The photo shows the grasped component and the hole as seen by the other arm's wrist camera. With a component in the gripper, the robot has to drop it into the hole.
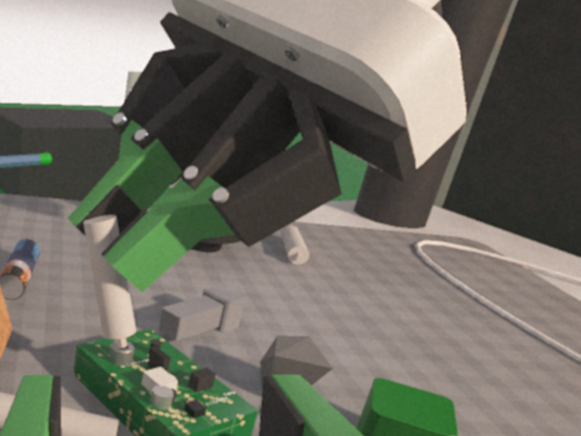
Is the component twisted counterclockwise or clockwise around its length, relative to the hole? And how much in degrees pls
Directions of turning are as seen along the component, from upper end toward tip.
Hard to tell from this view: probably between 36° clockwise and 14° counterclockwise. I'd look again from closer, or from another side.
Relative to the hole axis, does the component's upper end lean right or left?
left
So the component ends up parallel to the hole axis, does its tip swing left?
yes
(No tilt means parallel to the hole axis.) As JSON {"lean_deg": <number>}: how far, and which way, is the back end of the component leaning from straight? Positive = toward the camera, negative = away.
{"lean_deg": -6}
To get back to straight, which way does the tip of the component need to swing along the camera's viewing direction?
Away from the camera
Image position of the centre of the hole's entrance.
(122, 345)
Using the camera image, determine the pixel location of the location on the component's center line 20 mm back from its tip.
(113, 296)
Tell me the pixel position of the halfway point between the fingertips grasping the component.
(104, 254)
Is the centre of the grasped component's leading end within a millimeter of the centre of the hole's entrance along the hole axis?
yes
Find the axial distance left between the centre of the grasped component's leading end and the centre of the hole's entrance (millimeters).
1 mm
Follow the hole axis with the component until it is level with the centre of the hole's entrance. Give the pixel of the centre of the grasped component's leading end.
(121, 347)
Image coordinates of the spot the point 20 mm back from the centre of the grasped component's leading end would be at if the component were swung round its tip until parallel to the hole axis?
(129, 298)
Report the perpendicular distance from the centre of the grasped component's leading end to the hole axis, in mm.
2 mm
